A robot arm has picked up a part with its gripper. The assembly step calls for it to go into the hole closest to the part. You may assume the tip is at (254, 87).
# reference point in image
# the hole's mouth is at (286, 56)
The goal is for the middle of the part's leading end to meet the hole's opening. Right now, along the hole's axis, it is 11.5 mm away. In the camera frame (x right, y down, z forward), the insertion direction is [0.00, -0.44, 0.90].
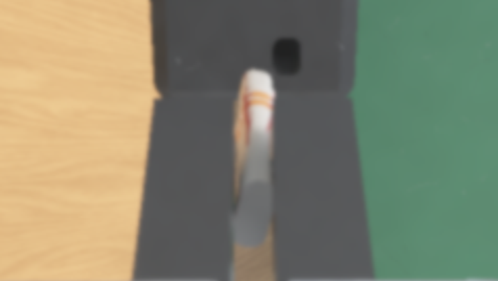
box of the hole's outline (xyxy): [272, 37, 301, 75]
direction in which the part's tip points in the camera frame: [0.00, -0.49, 0.87]
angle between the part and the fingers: 11 degrees
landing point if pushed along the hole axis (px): (254, 57)
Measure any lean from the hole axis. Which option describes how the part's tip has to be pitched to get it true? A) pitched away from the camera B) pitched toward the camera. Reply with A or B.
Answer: A
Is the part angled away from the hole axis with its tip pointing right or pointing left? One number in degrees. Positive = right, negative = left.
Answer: 0
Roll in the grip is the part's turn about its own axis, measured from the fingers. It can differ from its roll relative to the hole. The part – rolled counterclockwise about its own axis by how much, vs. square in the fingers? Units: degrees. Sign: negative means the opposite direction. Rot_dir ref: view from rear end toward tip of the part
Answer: -12
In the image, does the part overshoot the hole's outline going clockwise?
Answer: Yes.
